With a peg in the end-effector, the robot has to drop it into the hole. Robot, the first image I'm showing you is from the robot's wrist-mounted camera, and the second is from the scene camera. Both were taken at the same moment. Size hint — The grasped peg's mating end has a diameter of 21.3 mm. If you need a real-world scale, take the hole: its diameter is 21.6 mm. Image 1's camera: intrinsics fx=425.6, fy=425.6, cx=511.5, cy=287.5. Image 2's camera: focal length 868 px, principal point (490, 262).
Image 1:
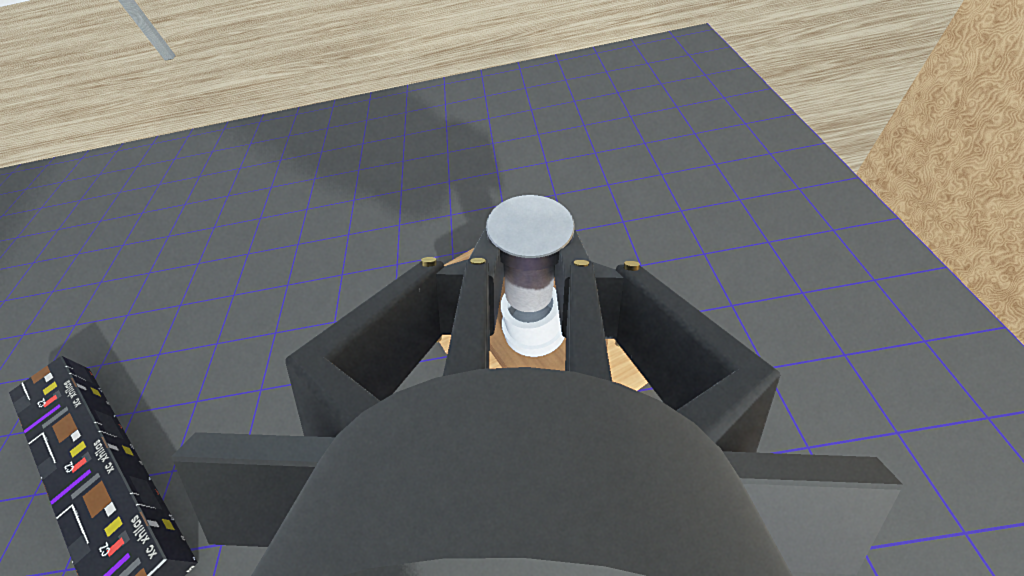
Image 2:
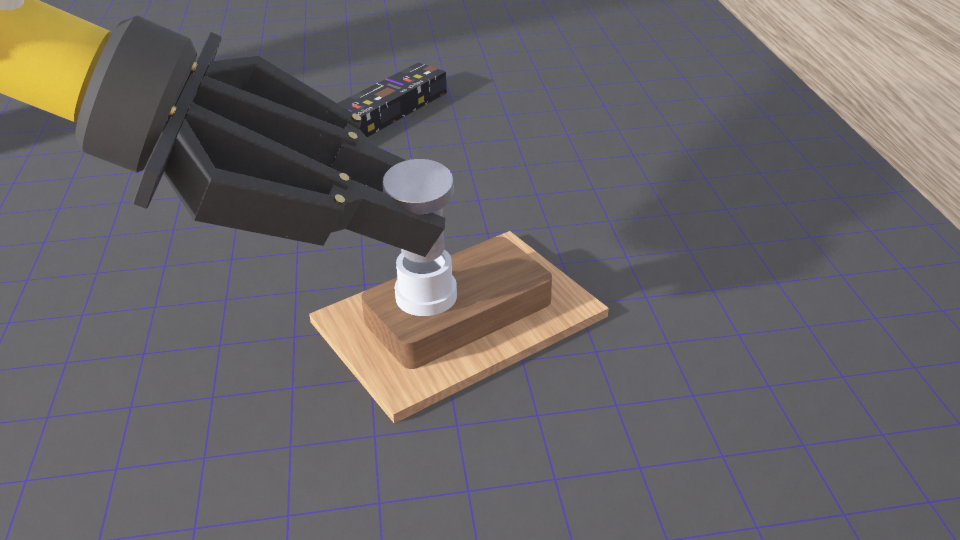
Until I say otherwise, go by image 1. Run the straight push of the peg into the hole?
No. Swing the peg's top 7° left, pivoting on its bottom. Then guide it straight in.
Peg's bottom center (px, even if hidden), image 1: (528, 294)
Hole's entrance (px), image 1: (530, 303)
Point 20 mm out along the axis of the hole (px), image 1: (525, 276)
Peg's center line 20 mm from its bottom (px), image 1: (529, 266)
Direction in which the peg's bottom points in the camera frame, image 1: [0.02, 0.60, 0.80]
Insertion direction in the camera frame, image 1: [0.14, 0.59, 0.79]
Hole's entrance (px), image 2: (423, 261)
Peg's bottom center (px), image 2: (423, 250)
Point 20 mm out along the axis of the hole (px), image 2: (421, 228)
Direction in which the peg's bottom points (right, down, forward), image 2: [0.00, 0.72, 0.69]
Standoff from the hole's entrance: 6.6 mm
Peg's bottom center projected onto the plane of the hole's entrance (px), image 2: (423, 261)
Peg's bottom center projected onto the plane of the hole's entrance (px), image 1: (530, 303)
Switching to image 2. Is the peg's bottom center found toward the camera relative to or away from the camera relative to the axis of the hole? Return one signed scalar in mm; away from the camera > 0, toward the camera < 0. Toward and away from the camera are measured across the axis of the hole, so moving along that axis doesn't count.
0.0
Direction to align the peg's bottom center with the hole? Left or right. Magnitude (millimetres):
0.0 mm
